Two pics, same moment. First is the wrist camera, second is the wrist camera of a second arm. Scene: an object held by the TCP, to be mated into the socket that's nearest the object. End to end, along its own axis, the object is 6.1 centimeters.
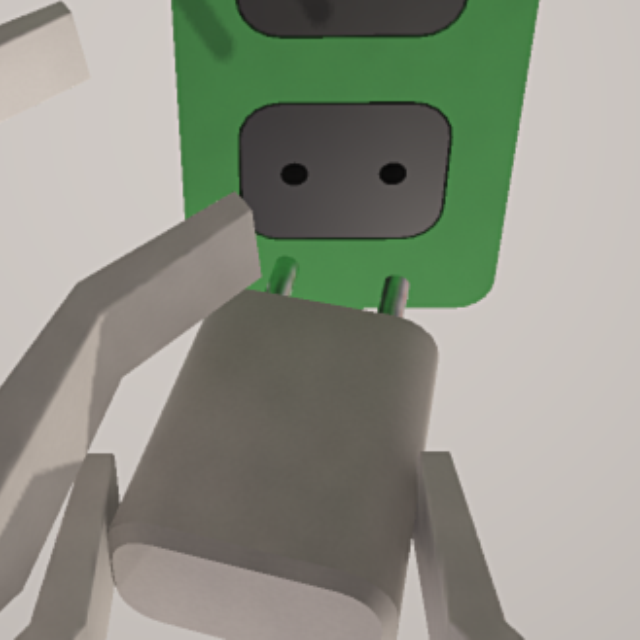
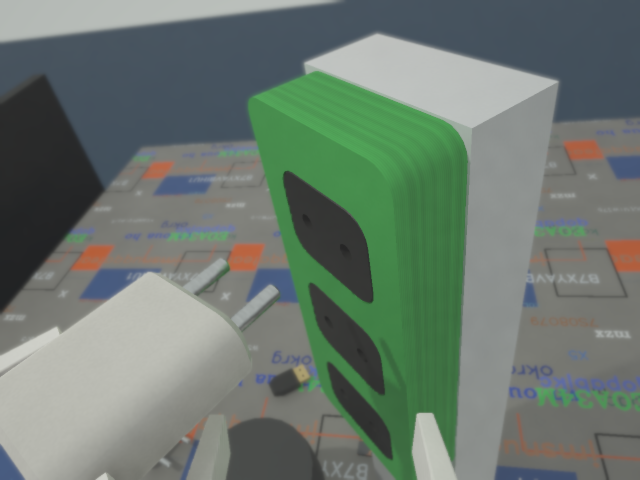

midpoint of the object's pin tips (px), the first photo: (342, 273)
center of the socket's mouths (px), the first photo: (343, 174)
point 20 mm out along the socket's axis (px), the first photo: (352, 240)
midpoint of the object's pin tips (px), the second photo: (249, 276)
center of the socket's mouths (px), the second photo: (325, 236)
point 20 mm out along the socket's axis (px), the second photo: (265, 270)
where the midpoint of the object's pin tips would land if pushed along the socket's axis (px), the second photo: (328, 232)
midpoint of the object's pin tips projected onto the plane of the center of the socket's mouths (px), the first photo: (332, 186)
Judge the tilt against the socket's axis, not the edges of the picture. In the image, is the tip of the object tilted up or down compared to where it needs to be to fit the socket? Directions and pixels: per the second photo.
up
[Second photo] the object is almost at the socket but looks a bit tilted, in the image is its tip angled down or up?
its tip is angled up.
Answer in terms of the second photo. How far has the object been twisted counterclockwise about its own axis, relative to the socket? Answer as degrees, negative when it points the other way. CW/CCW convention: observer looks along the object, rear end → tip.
0
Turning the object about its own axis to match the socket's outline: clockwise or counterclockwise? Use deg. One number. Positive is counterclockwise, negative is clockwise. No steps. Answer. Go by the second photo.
0
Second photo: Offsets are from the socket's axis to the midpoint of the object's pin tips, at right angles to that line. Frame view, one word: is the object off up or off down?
up
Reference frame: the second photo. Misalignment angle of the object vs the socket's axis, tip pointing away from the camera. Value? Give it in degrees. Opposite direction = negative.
12
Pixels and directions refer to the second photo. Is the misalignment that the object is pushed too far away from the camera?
No
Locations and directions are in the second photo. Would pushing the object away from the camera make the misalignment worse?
No
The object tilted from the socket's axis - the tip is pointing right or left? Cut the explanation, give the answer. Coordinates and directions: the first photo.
right
